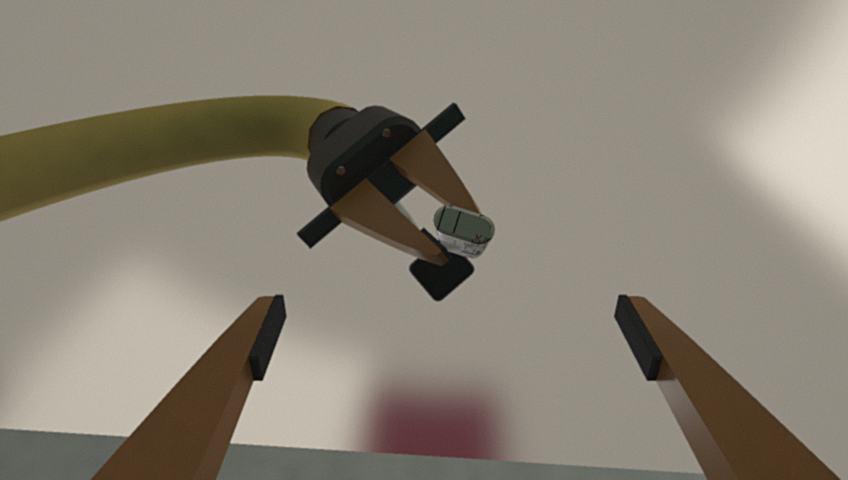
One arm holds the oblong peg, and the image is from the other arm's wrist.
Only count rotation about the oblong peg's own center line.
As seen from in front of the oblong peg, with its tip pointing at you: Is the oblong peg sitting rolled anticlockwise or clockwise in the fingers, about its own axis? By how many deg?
Anticlockwise, 32 degrees
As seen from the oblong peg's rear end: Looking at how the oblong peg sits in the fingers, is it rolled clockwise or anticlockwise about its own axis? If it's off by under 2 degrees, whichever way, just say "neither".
Clockwise
